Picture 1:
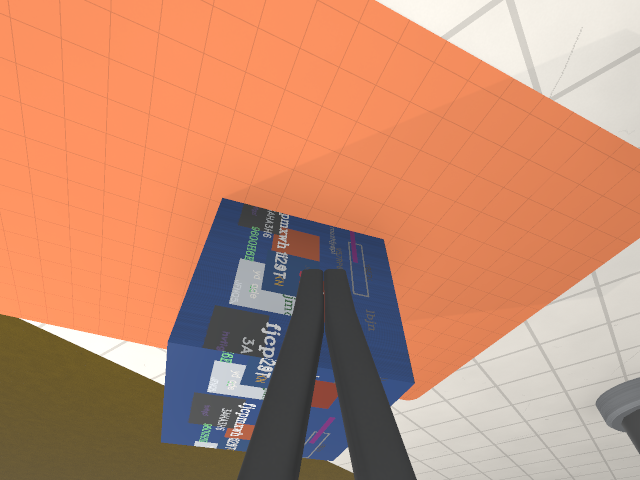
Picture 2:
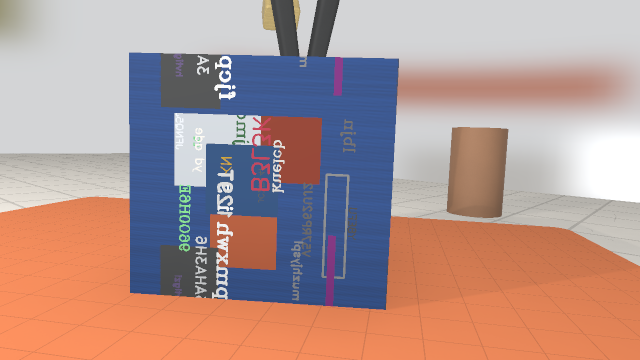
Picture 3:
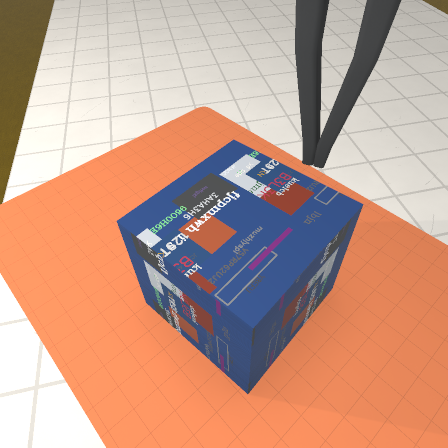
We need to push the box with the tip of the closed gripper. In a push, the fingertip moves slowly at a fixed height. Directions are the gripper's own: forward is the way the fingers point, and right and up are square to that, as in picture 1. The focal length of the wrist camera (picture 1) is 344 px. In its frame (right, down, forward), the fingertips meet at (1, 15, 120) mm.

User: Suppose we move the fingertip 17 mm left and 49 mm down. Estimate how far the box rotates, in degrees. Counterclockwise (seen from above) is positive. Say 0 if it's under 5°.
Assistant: 0

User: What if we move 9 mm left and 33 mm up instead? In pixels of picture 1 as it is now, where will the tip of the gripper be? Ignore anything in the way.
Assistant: (290, 206)

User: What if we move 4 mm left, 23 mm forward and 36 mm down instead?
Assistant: (314, 296)

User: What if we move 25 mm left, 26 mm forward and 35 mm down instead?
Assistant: (270, 293)

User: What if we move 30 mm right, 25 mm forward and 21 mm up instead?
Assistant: (404, 190)

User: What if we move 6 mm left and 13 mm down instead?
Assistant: (308, 306)

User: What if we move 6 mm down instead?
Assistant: (324, 294)

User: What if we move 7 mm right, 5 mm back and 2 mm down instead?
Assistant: (344, 297)
